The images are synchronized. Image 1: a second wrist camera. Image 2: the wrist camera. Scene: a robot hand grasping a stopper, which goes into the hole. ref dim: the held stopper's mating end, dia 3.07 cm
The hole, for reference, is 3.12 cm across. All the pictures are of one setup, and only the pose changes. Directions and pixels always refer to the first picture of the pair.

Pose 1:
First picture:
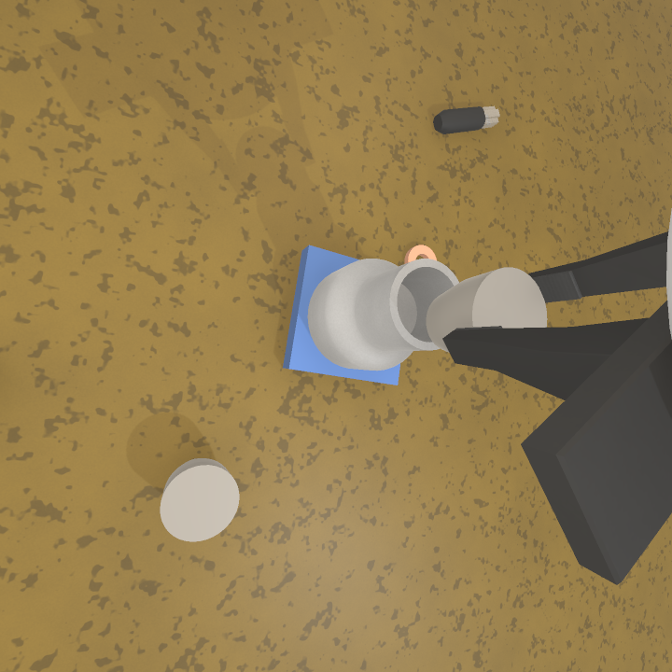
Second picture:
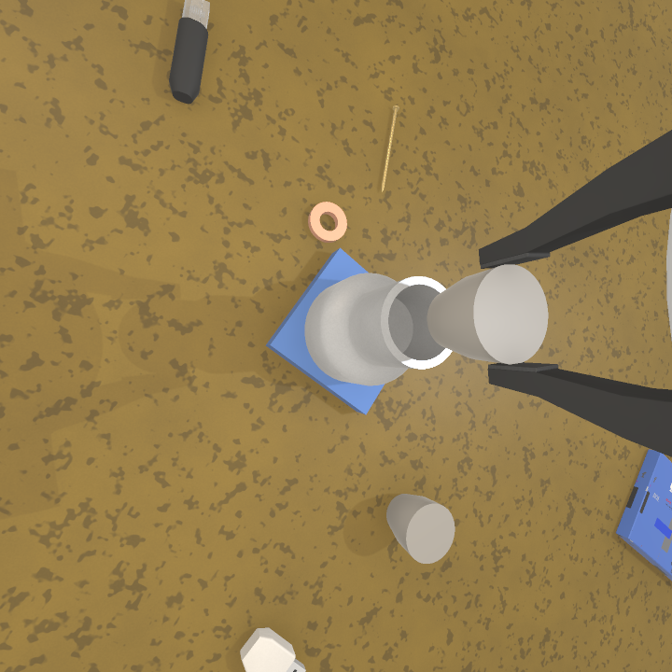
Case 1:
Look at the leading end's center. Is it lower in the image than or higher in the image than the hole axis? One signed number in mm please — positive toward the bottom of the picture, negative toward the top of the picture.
8.3
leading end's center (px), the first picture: (450, 322)
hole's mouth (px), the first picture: (429, 304)

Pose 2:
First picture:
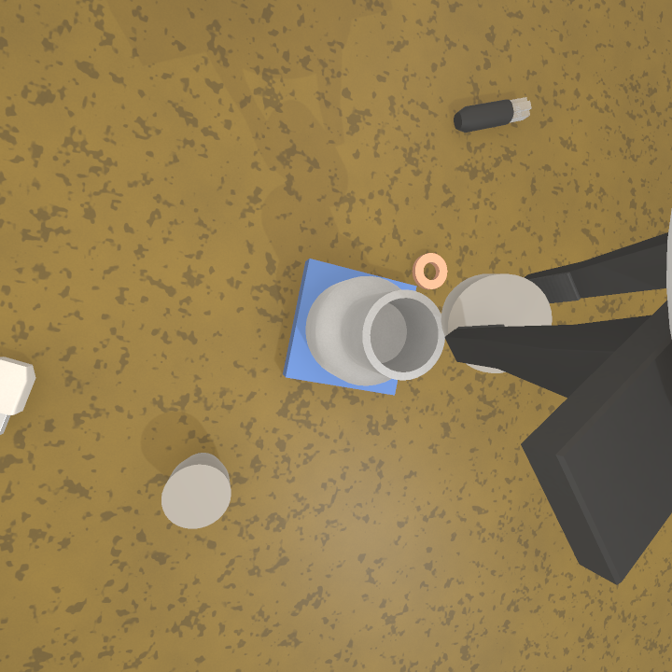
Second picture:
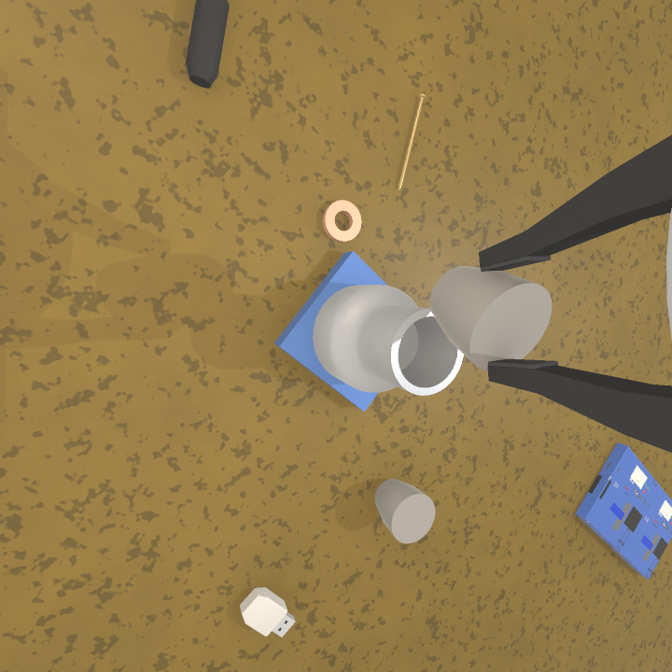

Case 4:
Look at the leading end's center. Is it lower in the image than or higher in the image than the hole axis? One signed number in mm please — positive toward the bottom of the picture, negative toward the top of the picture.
-11.0
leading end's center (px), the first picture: (472, 310)
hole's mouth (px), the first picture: (405, 335)

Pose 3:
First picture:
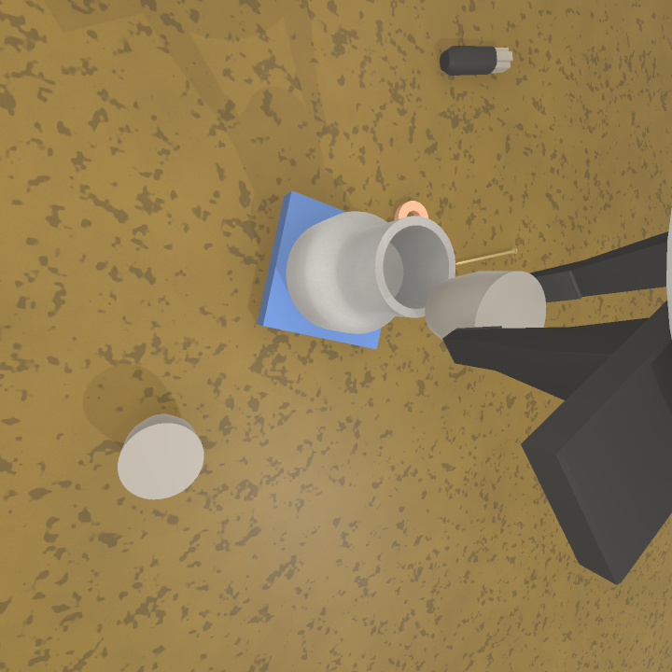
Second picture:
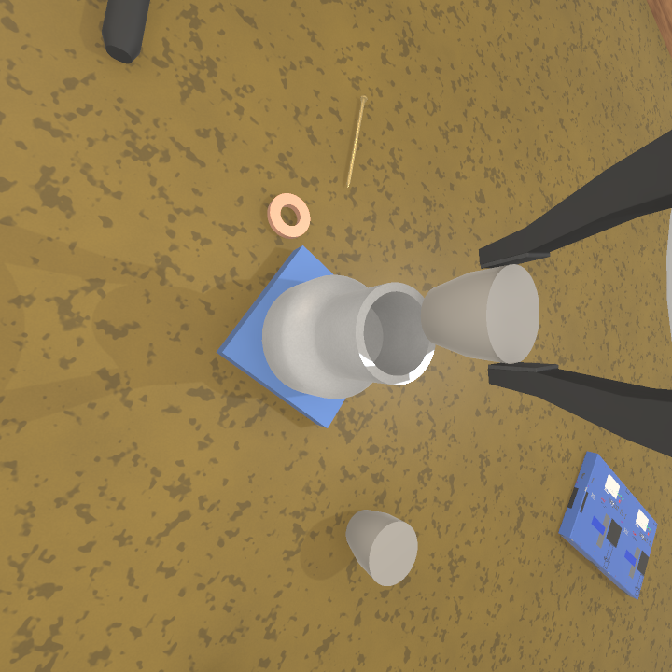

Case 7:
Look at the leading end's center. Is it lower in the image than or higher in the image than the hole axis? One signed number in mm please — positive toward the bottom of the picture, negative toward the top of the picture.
15.9
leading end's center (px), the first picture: (448, 308)
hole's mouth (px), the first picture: (417, 267)

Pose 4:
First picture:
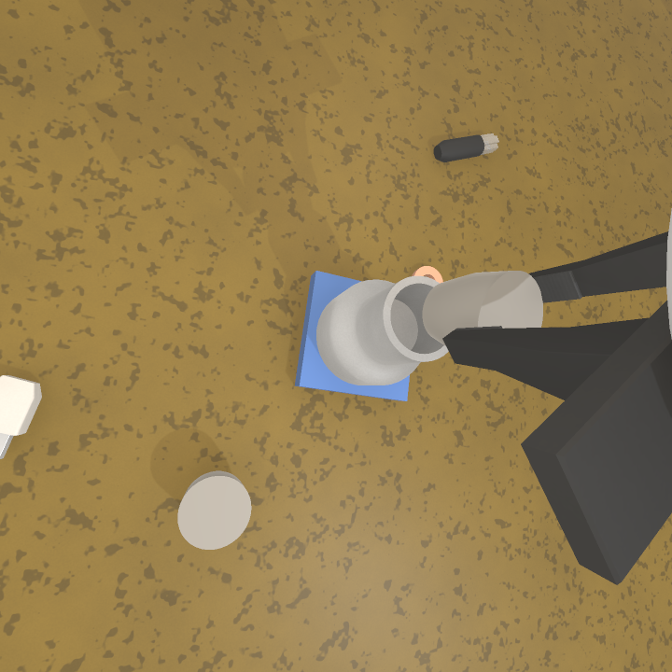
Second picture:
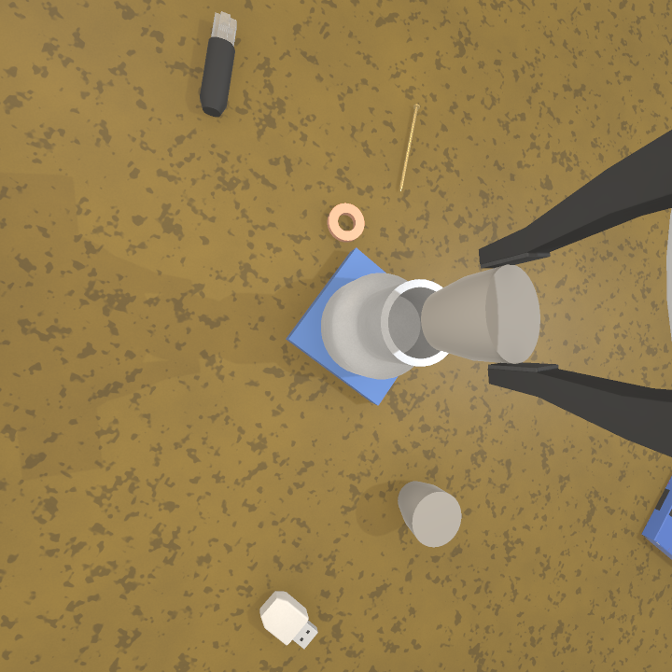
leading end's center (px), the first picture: (444, 311)
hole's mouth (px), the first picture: (422, 318)

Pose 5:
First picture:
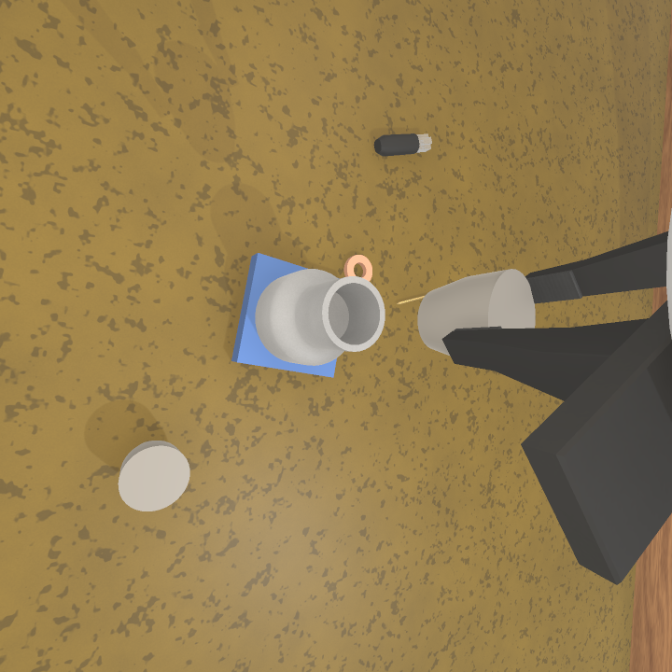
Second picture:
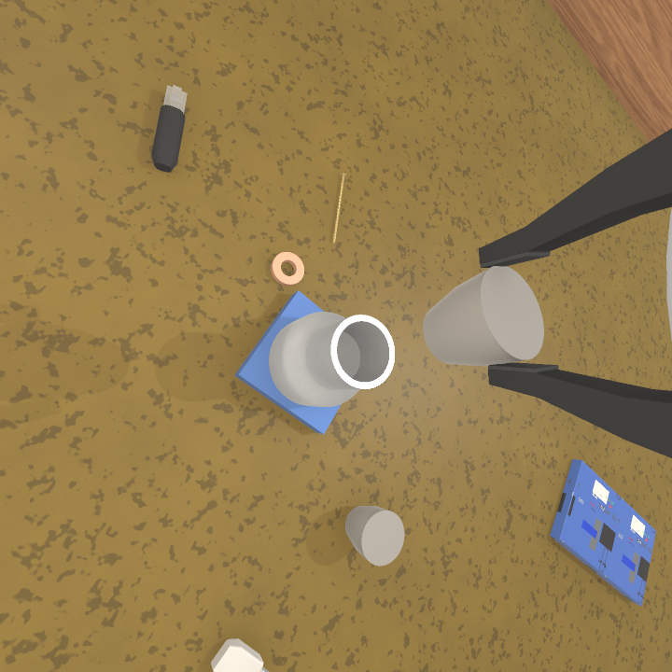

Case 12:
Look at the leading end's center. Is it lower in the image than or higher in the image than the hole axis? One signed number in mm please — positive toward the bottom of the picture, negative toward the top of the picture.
4.8
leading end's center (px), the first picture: (436, 319)
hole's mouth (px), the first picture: (355, 314)

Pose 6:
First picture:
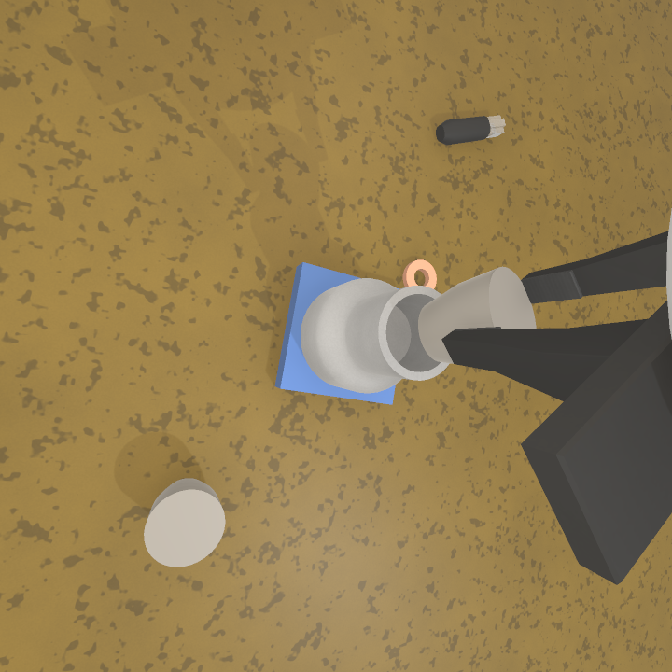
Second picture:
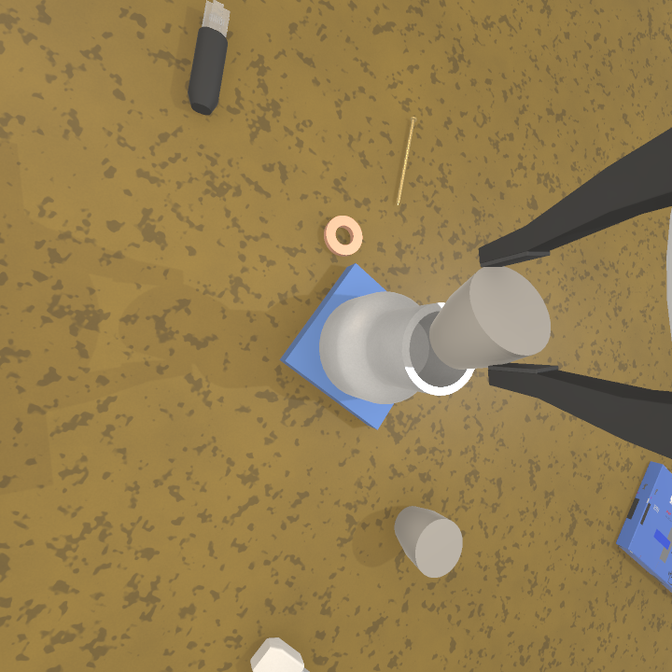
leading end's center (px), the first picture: (436, 332)
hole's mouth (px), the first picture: (420, 332)
